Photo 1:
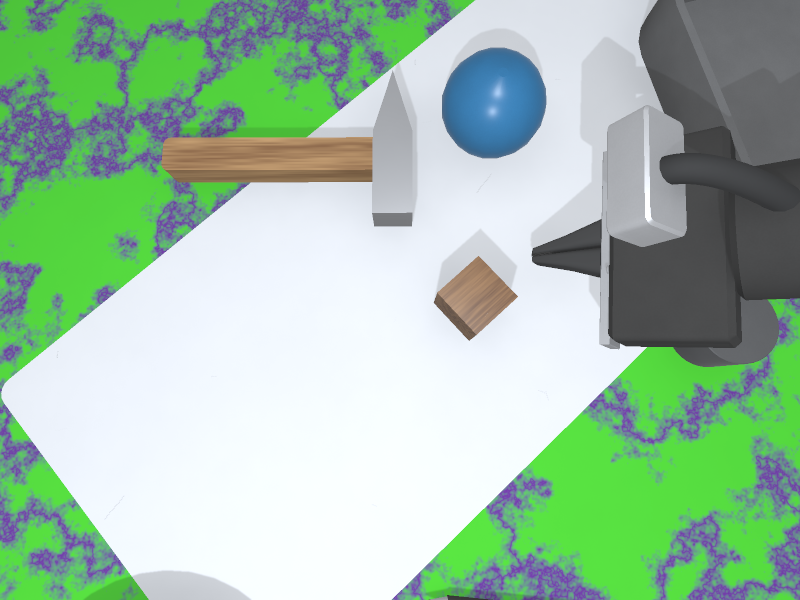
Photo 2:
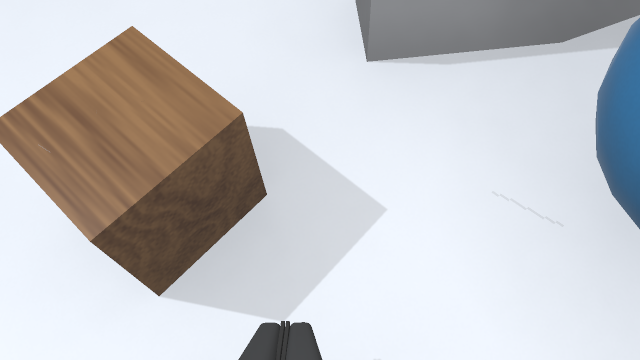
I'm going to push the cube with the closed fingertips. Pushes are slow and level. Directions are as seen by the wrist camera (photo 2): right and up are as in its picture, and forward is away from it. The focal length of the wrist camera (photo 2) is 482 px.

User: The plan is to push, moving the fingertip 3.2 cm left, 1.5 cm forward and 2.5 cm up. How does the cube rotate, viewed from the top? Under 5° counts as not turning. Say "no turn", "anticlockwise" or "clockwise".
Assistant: clockwise
